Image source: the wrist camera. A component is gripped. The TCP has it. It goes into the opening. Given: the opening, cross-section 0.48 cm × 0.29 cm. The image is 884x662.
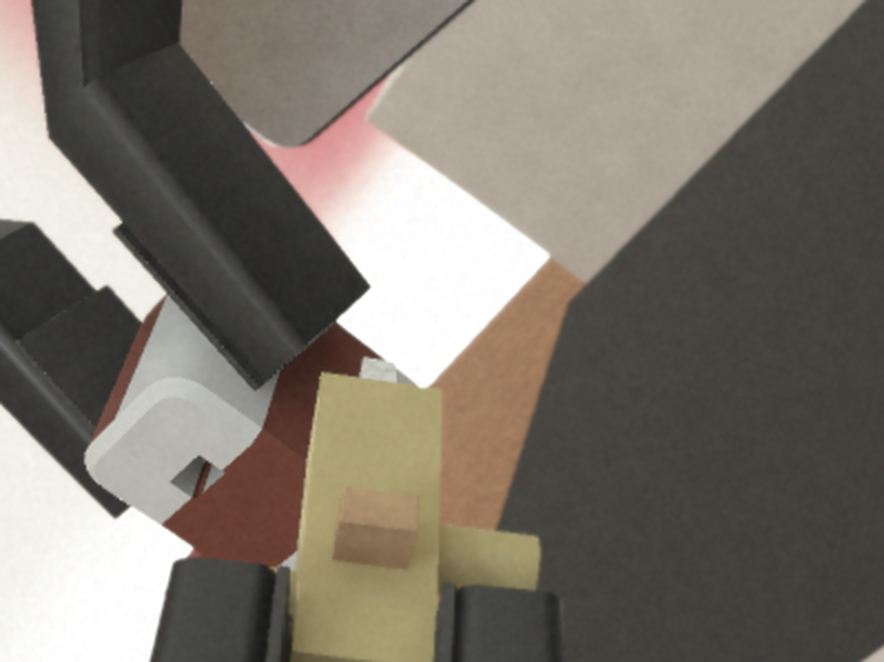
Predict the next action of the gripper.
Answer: Swing the component's rear end 6° left and 3° towards the camera, pivoting on its tip. Turn it 31° clockwise, as seen from its rear end. Shift the component 11.7 mm left and 24.7 mm away from the camera. Then slide it straight in.

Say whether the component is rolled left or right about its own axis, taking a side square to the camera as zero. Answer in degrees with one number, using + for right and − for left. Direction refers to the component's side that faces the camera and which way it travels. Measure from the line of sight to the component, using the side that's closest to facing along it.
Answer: 5

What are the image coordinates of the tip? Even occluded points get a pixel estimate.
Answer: [375, 380]

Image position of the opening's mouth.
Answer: [196, 477]

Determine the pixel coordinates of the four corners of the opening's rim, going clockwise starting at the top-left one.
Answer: [169, 481], [198, 454], [225, 472], [194, 499]

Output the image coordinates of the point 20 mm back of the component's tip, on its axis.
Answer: [361, 585]

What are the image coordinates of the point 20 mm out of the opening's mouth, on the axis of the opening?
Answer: [140, 640]

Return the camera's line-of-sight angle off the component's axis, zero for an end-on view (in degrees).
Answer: 42°

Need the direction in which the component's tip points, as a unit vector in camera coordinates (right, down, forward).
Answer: [0.08, -0.73, 0.68]

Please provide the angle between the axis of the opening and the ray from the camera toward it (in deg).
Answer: 44°

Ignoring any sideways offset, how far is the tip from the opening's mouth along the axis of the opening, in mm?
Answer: 10.1 mm

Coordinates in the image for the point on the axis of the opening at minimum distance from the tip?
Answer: [169, 555]

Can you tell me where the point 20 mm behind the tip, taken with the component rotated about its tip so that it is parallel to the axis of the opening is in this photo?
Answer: [332, 568]
